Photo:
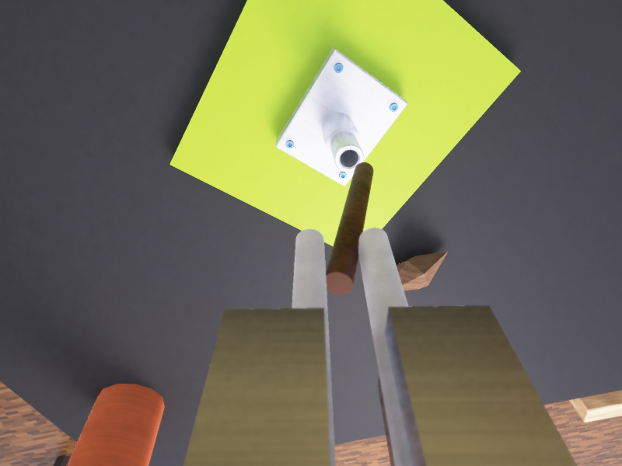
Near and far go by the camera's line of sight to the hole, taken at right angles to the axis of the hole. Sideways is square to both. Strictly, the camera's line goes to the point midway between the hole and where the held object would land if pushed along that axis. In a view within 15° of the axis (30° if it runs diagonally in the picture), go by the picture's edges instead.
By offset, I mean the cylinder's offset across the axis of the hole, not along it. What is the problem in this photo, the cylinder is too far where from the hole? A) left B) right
B

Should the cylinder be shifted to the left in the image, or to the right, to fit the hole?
It should be shifted to the left.

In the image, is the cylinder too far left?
No

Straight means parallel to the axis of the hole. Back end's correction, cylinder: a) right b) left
a

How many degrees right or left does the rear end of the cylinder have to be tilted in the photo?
15° right.

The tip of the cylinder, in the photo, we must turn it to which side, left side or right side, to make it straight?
left
